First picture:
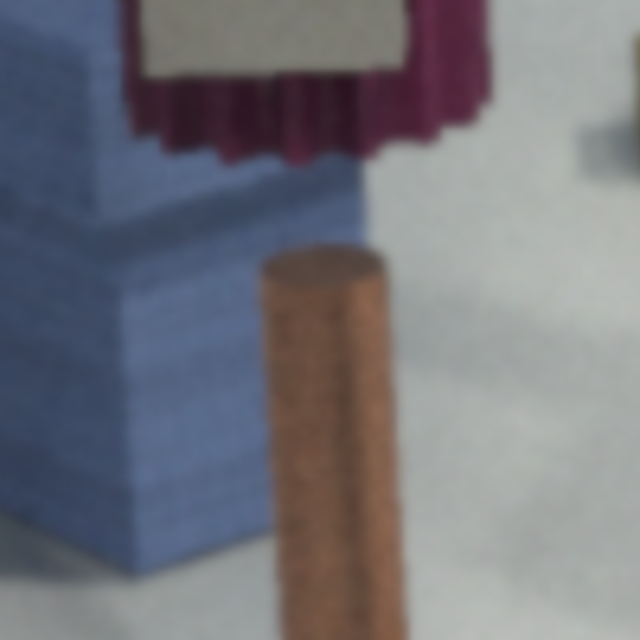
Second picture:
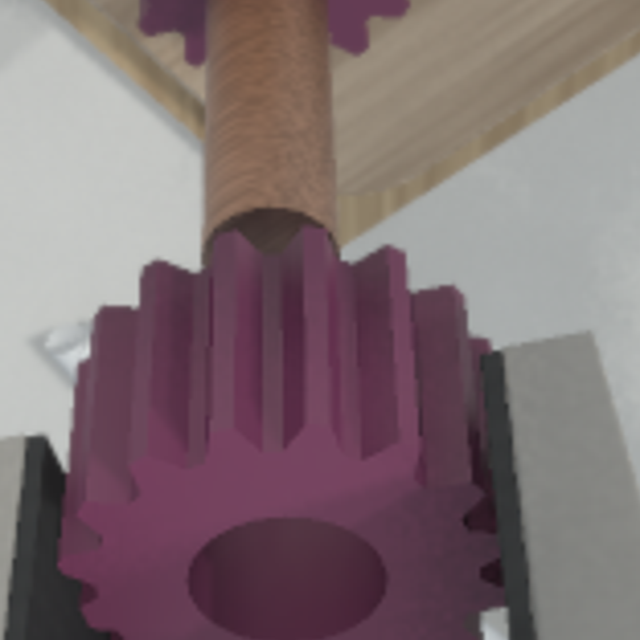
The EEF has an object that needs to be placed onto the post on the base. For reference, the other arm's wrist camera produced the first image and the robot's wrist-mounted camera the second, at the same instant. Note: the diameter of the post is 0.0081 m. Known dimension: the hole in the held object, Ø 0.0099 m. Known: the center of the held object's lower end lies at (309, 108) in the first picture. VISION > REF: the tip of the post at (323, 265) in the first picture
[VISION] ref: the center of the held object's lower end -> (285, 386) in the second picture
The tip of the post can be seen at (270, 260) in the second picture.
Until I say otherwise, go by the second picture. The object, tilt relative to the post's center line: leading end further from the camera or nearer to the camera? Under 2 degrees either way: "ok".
ok
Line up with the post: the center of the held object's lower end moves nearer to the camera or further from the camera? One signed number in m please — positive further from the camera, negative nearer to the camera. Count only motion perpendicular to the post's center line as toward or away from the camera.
-0.0001
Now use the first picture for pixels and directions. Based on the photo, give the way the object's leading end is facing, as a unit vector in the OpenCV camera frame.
[0.05, 0.99, 0.16]
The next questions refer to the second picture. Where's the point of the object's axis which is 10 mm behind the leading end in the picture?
(286, 523)
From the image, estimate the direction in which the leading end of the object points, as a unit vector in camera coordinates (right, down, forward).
[0.01, -0.74, 0.67]
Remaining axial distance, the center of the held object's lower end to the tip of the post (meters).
0.0104 m
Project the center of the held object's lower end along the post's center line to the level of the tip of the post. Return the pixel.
(283, 261)
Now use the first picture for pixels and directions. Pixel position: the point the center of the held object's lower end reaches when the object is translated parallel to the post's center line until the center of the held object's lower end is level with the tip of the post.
(318, 269)
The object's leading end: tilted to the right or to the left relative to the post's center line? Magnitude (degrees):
0 degrees
